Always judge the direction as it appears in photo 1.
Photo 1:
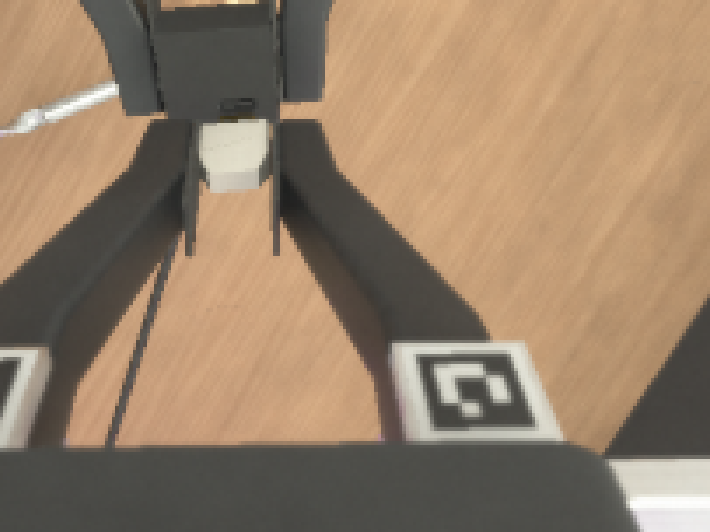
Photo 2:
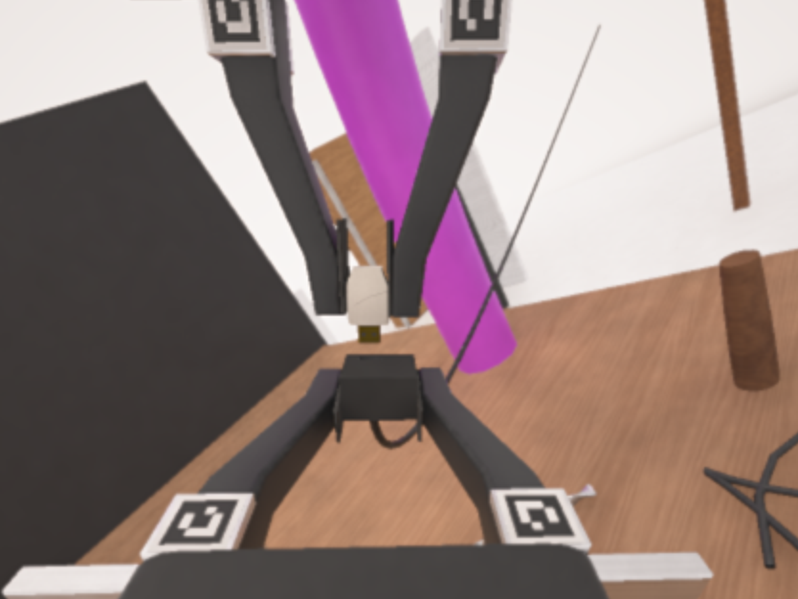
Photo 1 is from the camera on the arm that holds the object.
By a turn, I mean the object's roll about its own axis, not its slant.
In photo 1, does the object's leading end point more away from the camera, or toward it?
away
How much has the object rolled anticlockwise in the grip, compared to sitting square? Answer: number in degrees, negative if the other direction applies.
5
